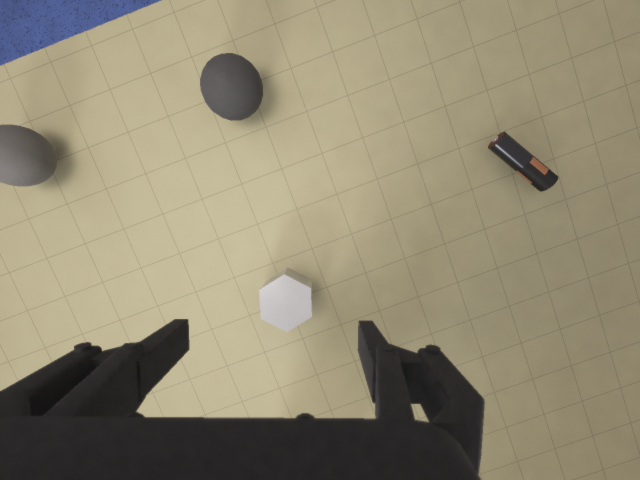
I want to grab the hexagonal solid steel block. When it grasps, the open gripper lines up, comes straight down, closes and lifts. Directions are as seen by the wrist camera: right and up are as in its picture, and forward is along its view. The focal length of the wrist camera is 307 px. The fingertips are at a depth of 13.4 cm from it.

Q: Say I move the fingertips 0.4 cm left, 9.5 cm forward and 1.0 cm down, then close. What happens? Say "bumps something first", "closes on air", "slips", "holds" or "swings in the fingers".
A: holds

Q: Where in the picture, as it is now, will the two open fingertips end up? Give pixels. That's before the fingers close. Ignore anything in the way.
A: [237, 308] and [336, 309]

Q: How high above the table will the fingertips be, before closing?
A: 0.6 cm

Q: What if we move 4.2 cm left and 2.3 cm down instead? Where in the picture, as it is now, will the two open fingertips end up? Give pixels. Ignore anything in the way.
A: [92, 388] and [261, 389]

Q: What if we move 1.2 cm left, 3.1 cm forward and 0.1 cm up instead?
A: [191, 315] and [328, 317]

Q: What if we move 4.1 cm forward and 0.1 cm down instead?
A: [219, 314] and [349, 315]

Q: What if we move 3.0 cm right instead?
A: [258, 334] and [427, 336]

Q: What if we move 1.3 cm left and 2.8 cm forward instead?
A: [187, 318] and [327, 319]

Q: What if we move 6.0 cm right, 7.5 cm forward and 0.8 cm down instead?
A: [323, 312] and [431, 312]
